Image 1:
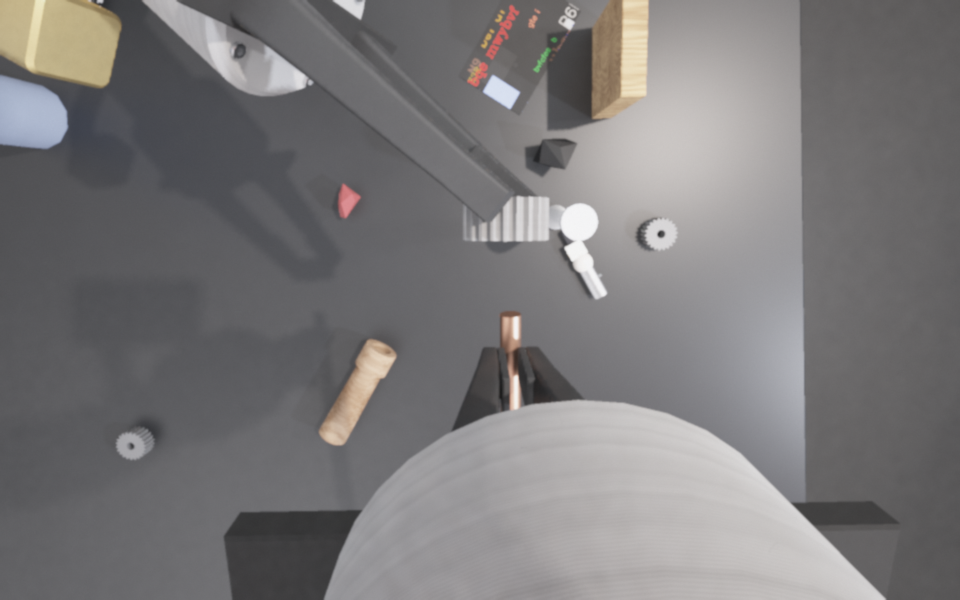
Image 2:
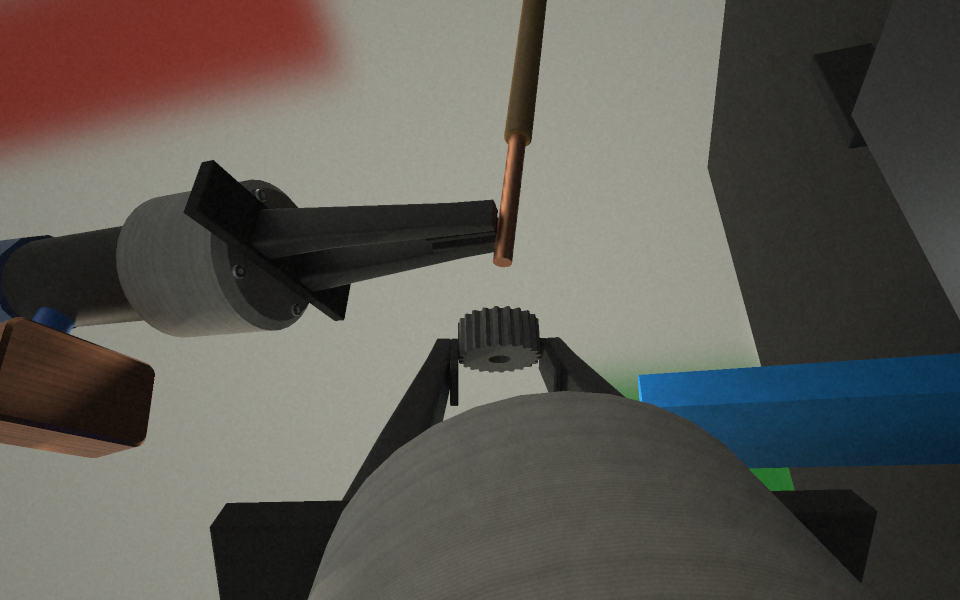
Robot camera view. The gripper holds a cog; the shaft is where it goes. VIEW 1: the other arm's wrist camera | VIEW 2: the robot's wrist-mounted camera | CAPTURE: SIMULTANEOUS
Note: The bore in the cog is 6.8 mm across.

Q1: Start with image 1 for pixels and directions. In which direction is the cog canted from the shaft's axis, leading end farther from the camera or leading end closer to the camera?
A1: Closer

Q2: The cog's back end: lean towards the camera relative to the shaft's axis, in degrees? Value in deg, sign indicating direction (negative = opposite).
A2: -9

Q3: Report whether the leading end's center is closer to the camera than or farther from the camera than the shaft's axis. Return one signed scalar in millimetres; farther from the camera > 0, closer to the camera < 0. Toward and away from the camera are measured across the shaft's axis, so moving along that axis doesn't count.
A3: 1

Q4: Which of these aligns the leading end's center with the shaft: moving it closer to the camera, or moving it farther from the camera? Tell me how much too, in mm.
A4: 1 mm closer

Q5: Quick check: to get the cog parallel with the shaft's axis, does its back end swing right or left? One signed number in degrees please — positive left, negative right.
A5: 0
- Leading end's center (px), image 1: (505, 239)
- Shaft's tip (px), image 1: (510, 314)
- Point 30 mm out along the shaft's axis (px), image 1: (510, 216)
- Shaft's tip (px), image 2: (502, 262)
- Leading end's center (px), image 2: (498, 323)
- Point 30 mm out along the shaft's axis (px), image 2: (492, 345)
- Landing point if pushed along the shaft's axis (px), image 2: (505, 260)
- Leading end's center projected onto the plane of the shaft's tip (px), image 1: (505, 312)

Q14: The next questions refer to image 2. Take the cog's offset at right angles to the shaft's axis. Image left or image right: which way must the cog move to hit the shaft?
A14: Image left

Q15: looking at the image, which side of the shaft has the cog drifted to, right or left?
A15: right

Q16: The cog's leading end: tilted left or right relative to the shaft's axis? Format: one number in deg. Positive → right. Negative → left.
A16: -9

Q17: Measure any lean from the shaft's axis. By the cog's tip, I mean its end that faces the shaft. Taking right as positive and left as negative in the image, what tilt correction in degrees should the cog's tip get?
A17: 9°
